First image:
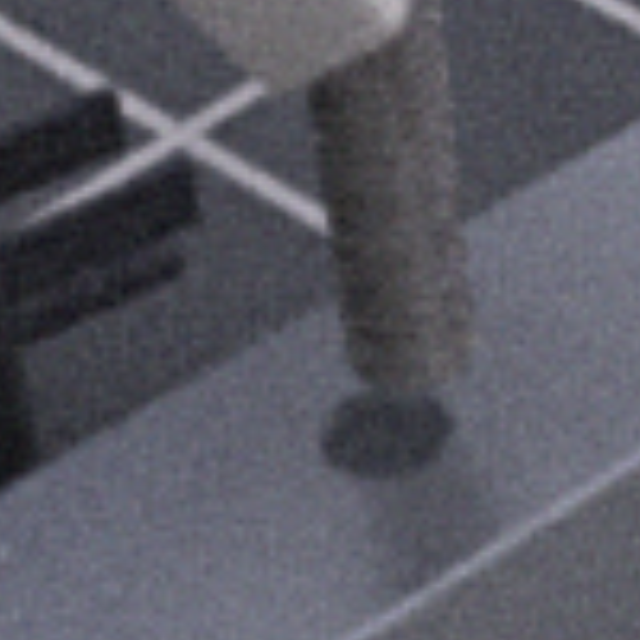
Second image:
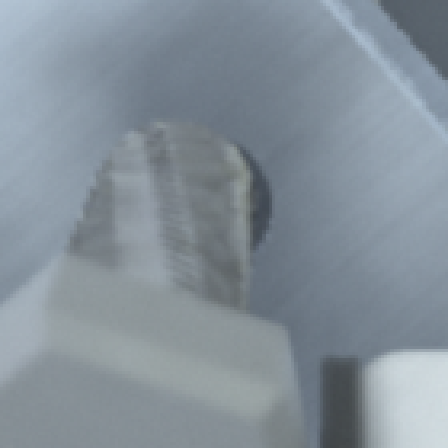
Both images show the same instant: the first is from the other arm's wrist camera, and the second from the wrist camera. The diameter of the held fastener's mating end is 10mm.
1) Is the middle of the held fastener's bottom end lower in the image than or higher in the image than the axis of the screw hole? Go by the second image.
higher
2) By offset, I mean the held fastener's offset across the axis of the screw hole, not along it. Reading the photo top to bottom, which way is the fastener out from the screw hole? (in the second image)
Toward the top
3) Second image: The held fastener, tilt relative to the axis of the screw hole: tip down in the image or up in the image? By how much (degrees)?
0.0°
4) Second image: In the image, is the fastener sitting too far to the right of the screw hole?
No
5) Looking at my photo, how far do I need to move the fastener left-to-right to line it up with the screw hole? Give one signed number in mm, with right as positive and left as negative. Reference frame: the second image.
+0.7 mm
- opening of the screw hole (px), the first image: (384, 432)
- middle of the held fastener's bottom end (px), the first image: (410, 350)
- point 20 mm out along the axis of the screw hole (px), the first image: (357, 225)
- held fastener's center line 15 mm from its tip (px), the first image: (390, 192)
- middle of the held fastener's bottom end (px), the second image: (175, 196)
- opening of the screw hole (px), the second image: (193, 208)
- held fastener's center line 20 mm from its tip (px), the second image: (153, 292)
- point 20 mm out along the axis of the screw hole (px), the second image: (176, 299)
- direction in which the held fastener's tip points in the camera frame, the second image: [0.03, -0.13, 0.99]
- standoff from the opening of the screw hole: 7.3 mm
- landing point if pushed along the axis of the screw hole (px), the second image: (182, 169)
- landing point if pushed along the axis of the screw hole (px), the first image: (420, 424)
